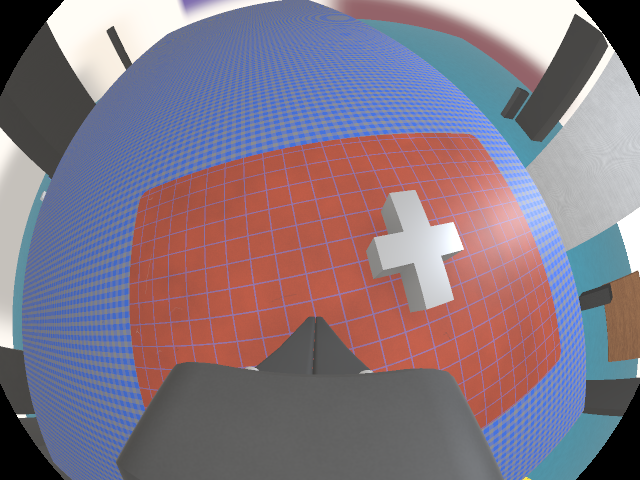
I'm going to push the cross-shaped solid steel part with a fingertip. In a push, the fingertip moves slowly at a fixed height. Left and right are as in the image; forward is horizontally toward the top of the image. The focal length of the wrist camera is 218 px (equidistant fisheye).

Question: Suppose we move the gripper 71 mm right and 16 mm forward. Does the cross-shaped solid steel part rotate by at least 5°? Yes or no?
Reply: Yes

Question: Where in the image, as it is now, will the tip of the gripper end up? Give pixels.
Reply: [431, 287]

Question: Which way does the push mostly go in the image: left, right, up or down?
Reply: right

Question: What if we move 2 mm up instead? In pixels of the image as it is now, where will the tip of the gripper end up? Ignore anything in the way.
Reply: [315, 319]

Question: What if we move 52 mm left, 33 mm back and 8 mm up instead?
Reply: [220, 370]
